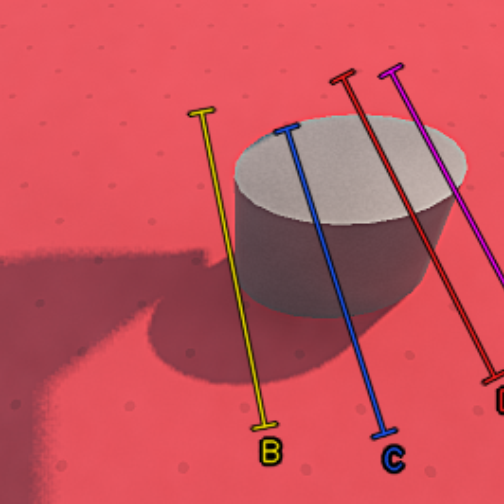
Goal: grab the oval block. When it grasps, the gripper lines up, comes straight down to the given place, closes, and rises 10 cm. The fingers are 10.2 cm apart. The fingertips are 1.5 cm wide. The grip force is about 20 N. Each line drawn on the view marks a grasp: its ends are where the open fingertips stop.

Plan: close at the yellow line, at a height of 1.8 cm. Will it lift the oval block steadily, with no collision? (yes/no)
no
